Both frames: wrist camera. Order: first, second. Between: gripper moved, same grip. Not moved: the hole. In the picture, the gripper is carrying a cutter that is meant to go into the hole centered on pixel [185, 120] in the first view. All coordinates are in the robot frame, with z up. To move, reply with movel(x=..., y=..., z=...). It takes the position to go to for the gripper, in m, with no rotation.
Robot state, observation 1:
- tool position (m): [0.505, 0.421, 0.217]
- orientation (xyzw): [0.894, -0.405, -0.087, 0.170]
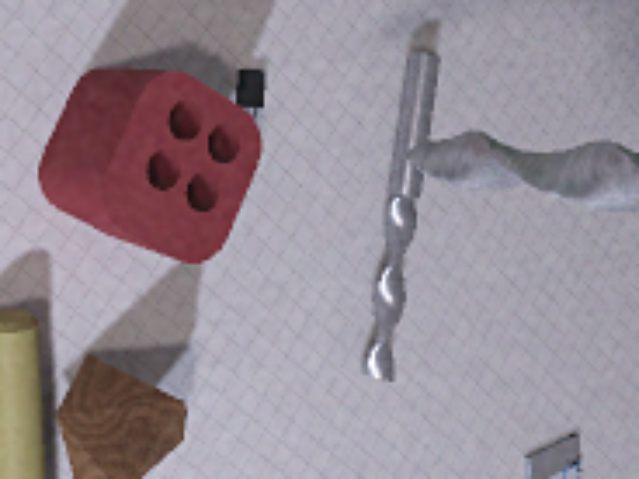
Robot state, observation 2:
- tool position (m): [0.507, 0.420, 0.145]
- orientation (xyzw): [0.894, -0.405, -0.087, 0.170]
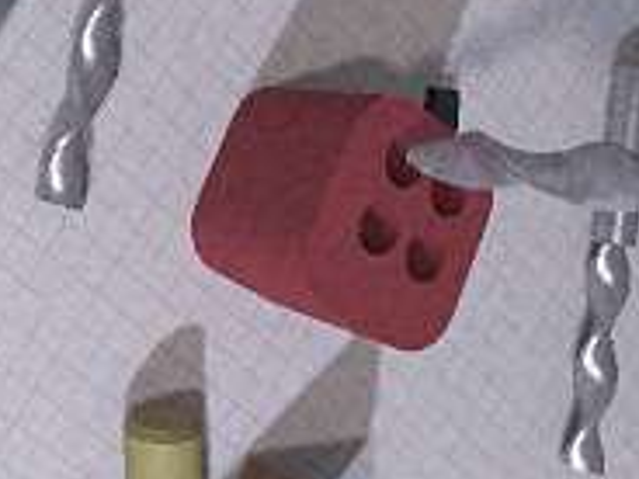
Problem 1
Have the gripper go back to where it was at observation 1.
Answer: movel(x=0.505, y=0.421, z=0.217)
